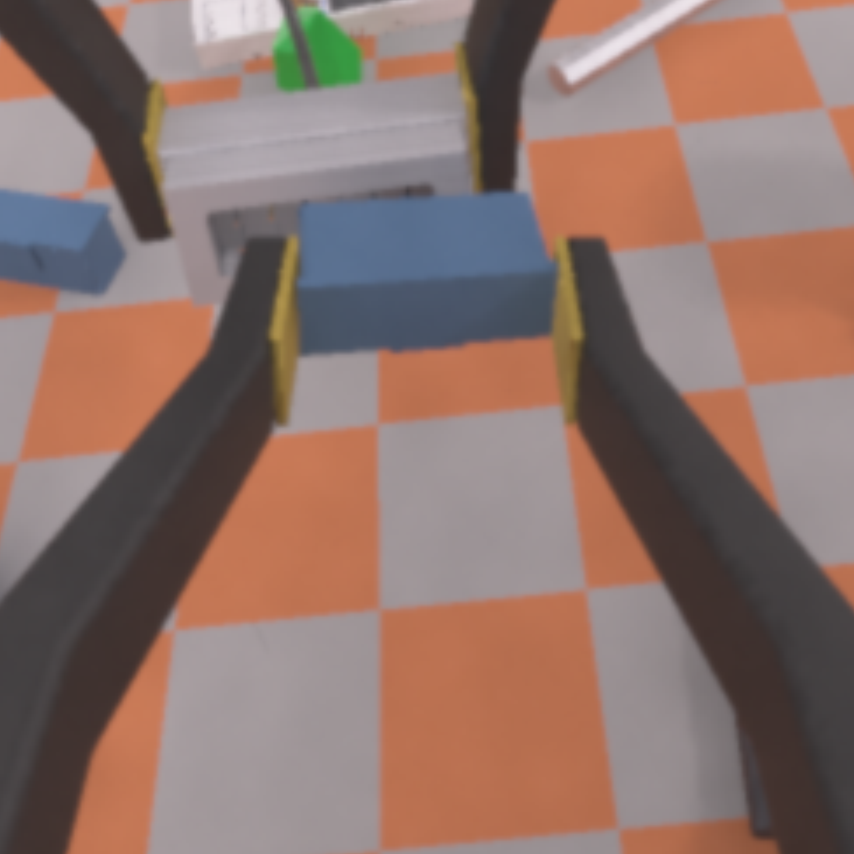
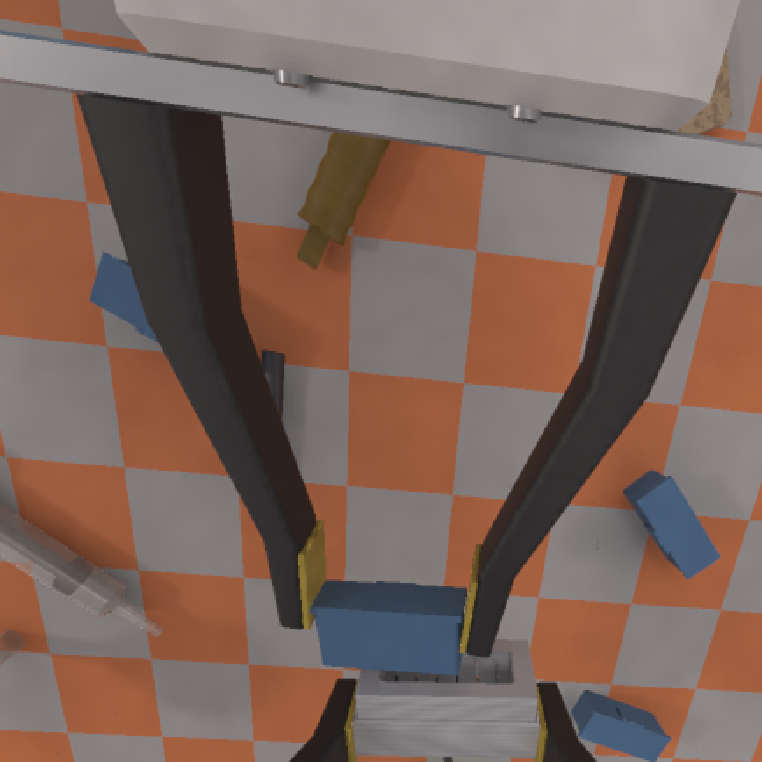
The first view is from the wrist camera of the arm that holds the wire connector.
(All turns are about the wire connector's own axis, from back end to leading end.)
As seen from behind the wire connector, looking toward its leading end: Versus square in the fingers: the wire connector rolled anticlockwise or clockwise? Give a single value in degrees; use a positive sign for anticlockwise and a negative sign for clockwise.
-2
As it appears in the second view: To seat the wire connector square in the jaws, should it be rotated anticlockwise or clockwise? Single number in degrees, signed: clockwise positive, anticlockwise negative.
-2
